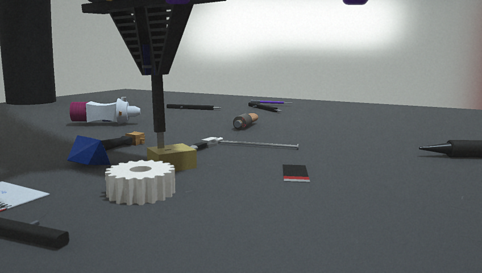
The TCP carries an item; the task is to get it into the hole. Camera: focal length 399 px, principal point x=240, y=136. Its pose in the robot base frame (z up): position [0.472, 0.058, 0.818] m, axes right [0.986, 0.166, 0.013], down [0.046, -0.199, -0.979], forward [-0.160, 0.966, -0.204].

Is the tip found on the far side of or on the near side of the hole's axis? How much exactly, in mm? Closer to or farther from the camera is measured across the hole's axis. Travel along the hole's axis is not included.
Can't tell exactly from this view: probably between 6.0 mm to the near side and 7.0 mm to the far side. I'd look again from closer, or from another side.

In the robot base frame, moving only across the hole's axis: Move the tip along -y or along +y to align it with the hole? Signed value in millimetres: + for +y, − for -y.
-1.7

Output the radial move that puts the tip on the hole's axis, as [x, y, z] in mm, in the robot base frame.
[6.1, -1.7, 0.0]

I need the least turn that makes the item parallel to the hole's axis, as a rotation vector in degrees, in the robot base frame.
[3, 3, 0]

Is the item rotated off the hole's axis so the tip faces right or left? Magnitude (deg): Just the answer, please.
Right, 1°

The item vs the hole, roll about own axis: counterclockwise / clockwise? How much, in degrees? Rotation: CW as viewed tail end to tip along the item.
Hard to tell from this view: probably between 47° clockwise and 16° counterclockwise. A closer look or another angle would help.

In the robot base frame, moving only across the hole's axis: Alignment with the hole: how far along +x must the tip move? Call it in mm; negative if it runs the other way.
+6.1
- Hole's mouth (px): x=168, y=149
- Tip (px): x=160, y=148
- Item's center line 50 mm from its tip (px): x=156, y=76
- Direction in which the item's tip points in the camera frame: [0.02, 0.99, 0.15]
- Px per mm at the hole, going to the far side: 0.3
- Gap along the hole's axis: 0.4 mm
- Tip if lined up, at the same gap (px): x=168, y=149
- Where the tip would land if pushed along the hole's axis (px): x=160, y=148
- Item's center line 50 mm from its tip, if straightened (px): x=158, y=76
